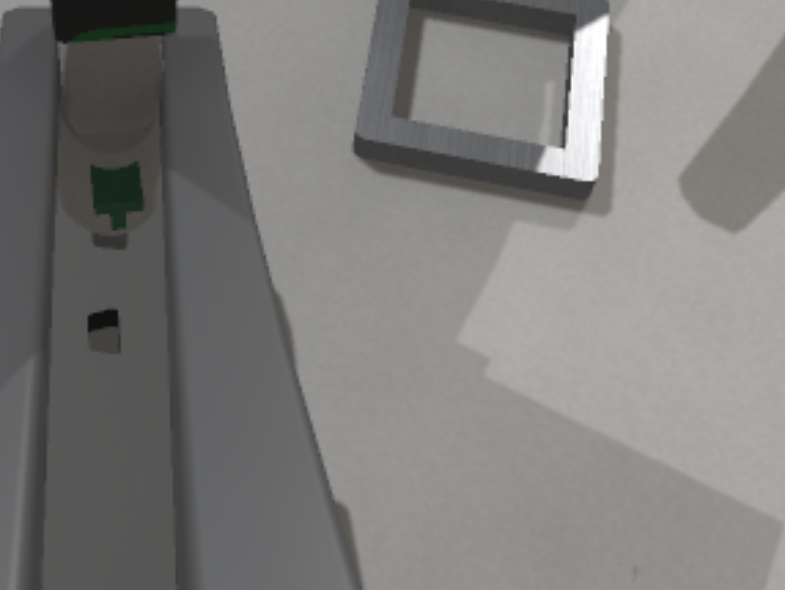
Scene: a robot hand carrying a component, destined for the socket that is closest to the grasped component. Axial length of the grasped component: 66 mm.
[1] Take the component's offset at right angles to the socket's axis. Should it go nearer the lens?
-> No
